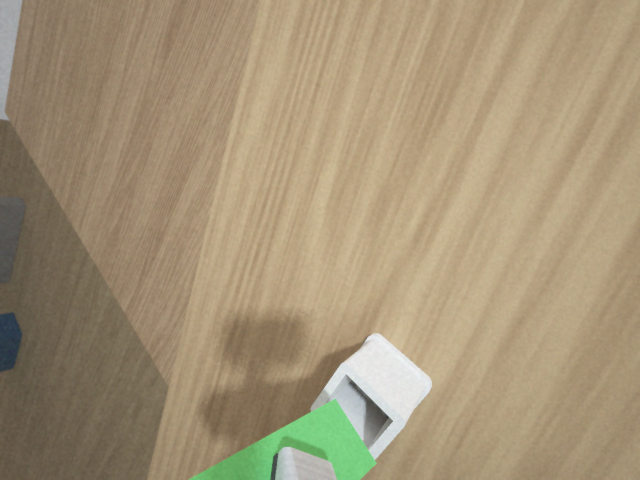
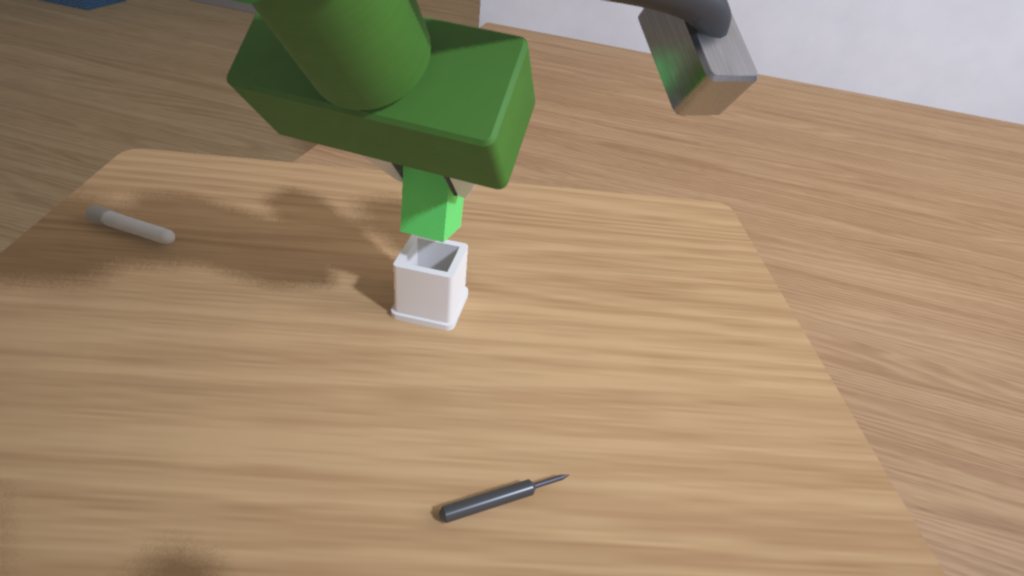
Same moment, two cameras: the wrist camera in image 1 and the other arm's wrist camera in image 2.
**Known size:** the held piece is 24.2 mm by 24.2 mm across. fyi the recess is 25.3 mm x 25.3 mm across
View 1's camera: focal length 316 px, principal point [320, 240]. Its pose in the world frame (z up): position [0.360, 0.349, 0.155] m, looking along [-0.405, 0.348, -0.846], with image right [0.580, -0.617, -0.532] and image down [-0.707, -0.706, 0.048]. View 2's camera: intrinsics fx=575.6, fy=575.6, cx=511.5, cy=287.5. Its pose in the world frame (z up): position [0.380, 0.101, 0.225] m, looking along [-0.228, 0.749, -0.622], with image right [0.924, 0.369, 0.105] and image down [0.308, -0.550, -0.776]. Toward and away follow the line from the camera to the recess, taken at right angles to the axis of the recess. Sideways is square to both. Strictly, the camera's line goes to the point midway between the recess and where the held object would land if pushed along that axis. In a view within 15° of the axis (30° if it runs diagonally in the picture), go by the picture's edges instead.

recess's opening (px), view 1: [353, 415]
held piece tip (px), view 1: [336, 445]
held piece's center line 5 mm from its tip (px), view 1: [328, 451]
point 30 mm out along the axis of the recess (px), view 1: [315, 460]
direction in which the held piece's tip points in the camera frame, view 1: [0.64, 0.05, 0.76]
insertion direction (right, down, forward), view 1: [0.53, -0.05, 0.85]
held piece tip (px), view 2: [431, 229]
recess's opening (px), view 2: [431, 254]
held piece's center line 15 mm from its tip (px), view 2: [433, 202]
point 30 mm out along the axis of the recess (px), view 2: [432, 207]
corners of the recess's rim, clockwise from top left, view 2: [417, 237], [460, 246], [447, 272], [402, 262]
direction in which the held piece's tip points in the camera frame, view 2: [-0.14, 0.87, 0.48]
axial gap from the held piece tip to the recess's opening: 18.1 mm
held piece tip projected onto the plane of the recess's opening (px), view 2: [430, 256]
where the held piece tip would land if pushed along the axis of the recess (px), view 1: [357, 420]
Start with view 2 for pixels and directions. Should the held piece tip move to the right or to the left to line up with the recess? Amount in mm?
0.6 mm right
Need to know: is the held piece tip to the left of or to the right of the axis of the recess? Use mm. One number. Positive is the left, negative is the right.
0.6
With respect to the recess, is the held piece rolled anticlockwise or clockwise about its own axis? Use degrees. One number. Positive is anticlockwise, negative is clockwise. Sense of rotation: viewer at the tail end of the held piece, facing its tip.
-7
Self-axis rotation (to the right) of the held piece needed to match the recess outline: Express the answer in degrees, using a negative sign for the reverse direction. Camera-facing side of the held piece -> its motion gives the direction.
7
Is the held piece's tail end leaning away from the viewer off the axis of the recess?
yes
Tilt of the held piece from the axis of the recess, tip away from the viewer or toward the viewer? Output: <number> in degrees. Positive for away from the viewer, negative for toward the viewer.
-9
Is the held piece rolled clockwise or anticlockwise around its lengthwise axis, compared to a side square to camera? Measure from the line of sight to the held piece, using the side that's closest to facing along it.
clockwise
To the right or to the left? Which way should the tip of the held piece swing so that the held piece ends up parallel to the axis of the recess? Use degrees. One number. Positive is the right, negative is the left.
3
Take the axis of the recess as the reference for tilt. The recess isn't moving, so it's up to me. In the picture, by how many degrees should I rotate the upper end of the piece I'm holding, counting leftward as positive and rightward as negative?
3°
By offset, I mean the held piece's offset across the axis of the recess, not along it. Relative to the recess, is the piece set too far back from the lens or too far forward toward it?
Too far forward toward the lens, 2.2 mm.
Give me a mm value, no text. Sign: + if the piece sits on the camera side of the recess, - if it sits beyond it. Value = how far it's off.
2.2
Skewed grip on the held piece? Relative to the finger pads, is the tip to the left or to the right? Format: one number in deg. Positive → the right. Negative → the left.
1
